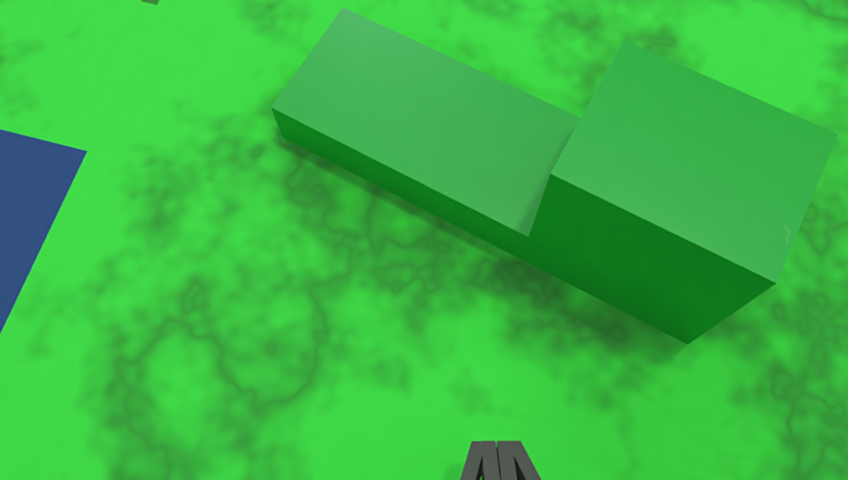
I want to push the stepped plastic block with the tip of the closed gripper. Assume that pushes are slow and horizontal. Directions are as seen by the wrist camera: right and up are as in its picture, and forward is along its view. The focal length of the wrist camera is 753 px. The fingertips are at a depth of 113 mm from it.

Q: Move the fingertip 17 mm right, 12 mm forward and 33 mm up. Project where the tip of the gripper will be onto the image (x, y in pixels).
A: [591, 231]

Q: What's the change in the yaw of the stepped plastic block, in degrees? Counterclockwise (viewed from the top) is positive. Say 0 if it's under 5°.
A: 8
